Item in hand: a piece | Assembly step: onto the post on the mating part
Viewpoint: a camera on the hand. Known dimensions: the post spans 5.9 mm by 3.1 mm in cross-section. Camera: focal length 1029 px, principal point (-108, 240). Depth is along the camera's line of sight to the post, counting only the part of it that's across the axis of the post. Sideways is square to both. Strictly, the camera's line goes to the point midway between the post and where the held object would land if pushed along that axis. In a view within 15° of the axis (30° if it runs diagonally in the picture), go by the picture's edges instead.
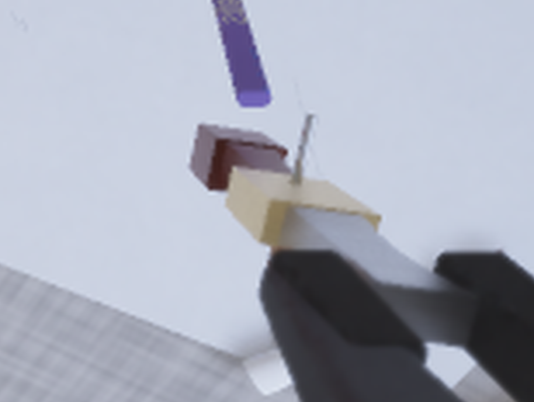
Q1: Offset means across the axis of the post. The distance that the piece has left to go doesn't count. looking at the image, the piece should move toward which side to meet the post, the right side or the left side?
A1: the right side
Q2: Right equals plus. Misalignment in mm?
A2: -7.0 mm
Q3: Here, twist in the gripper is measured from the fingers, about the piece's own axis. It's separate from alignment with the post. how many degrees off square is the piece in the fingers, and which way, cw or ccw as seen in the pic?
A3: 7° cw
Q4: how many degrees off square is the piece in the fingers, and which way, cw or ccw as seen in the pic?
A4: 7° cw
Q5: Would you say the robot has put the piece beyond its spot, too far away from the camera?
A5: Yes
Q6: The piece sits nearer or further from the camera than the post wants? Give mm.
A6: Further, 6.6 mm.
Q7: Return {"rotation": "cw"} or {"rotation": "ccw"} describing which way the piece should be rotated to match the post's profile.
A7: {"rotation": "ccw"}
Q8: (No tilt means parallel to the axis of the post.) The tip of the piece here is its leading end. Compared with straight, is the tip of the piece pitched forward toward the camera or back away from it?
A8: The tip is pitched back away from the camera.
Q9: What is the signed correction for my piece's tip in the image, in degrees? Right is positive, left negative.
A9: 9°
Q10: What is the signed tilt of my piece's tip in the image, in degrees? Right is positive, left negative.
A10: -9°
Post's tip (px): (254, 99)
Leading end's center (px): (225, 151)
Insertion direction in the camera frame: [0.15, -0.59, 0.80]
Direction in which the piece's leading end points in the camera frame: [0.11, -0.25, 0.96]
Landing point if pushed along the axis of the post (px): (222, 139)
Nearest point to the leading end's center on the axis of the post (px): (257, 110)
